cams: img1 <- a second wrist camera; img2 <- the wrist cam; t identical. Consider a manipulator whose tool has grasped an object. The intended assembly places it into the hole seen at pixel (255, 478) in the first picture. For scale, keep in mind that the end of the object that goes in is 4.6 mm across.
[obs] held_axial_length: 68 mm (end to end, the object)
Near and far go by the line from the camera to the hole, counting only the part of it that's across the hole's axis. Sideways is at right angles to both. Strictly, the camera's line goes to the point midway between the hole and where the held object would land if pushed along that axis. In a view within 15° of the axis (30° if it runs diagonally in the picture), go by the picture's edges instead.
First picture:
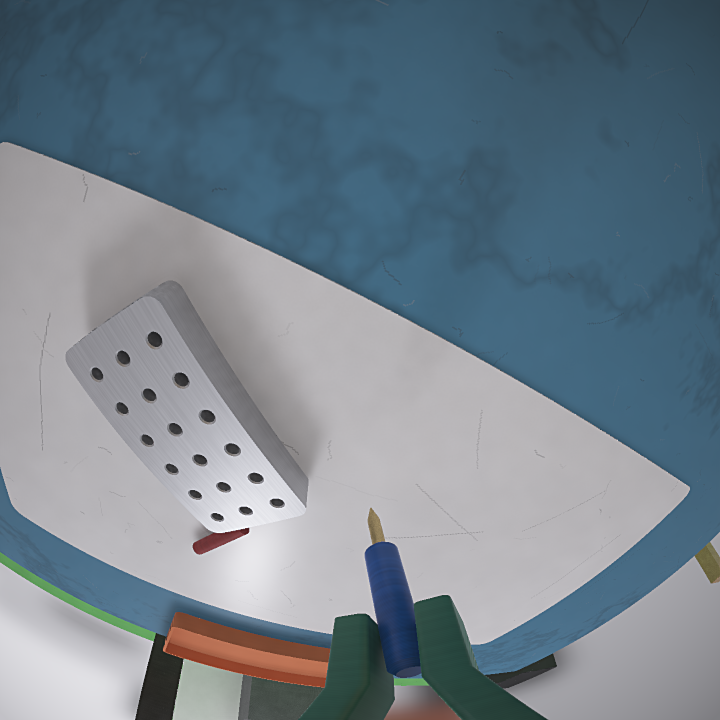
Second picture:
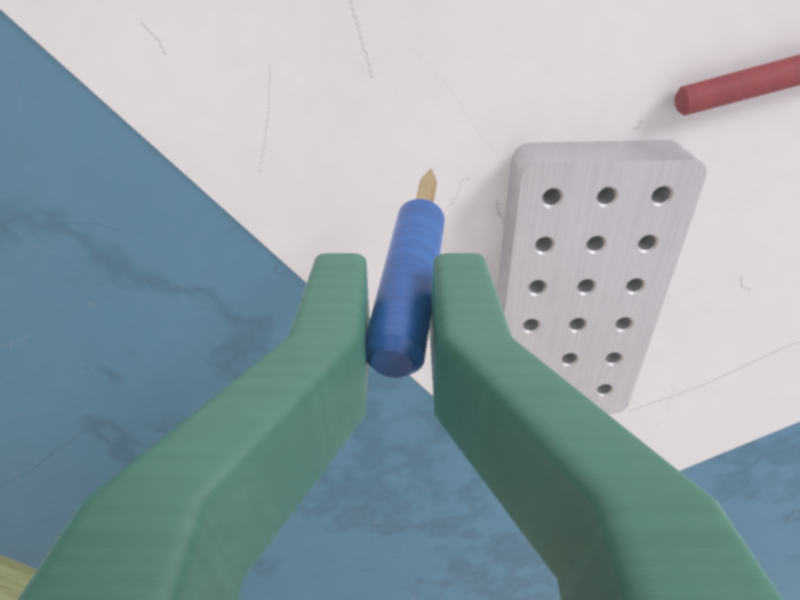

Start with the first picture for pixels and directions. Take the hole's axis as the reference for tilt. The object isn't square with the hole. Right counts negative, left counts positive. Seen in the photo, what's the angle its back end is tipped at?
-3.8°
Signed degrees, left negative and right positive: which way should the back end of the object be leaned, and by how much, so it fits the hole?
-3.8°
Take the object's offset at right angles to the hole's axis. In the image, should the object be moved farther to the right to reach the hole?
No
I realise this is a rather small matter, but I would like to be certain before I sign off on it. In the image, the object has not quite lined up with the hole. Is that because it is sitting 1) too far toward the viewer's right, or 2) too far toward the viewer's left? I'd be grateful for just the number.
1
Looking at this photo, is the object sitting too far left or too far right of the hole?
It's sitting too far right.
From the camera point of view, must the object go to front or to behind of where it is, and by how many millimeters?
To front, 5.4 mm
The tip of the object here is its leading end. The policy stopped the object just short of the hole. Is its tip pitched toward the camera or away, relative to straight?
Its tip is pitched away from the camera.
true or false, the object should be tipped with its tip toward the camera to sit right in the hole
true
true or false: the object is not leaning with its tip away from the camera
false
